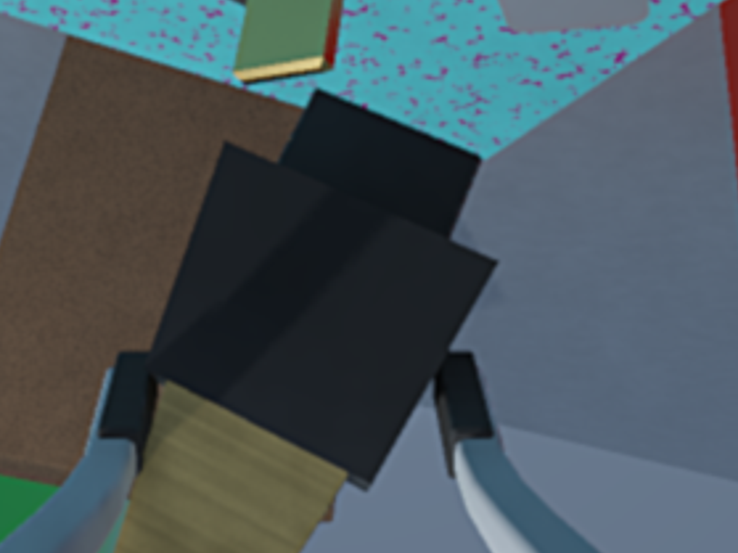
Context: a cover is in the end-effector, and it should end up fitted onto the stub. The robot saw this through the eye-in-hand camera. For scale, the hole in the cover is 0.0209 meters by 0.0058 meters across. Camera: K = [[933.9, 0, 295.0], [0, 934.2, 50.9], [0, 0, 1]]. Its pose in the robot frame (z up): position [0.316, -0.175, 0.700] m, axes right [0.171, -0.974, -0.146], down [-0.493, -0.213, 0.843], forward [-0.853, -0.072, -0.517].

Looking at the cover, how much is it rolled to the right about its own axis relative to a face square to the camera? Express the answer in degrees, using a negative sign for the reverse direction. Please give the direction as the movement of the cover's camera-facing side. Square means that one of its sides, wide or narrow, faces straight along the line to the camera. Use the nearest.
-6.0

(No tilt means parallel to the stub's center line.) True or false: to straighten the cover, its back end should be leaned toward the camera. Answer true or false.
true

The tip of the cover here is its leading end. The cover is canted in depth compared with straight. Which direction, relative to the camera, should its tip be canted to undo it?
Away from the camera

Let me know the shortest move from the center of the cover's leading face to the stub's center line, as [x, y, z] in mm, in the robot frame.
[-13.6, 19.4, 0.0]

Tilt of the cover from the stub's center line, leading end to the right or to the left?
right

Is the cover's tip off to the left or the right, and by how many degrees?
The right, 17.0°

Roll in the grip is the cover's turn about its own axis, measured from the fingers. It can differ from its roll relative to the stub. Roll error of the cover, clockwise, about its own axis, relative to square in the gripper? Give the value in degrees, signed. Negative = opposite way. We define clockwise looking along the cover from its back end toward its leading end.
-1.9

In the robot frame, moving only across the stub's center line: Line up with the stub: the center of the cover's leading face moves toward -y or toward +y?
+y

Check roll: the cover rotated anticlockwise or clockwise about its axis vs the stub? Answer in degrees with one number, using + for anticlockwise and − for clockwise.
-29.1

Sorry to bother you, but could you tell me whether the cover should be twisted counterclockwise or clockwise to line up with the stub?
Counterclockwise

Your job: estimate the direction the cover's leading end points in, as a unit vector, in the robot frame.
[0.12, -0.28, -0.95]

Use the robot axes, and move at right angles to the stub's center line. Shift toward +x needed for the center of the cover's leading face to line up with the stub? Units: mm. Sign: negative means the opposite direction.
-13.6

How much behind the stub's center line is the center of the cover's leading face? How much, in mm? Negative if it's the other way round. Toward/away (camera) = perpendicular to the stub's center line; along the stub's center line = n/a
-10.7

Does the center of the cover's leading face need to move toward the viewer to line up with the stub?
no
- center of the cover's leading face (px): (394, 136)
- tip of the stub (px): (281, 76)
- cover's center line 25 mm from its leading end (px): (332, 272)
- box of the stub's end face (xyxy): [239, 66, 325, 85]
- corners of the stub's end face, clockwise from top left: (239, 80), (319, 66), (325, 73), (245, 85)
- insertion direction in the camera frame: [0.15, -0.84, 0.52]
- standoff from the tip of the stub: 14.3 mm
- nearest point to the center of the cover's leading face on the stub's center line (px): (268, 146)
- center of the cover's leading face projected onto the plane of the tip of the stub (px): (402, 63)
